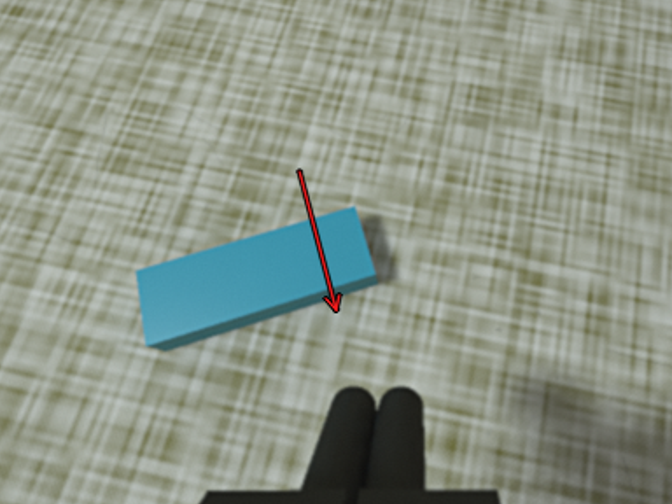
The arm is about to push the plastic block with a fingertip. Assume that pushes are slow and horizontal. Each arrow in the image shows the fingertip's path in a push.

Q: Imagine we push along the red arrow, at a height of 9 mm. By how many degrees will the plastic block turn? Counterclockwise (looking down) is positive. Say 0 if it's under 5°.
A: -50
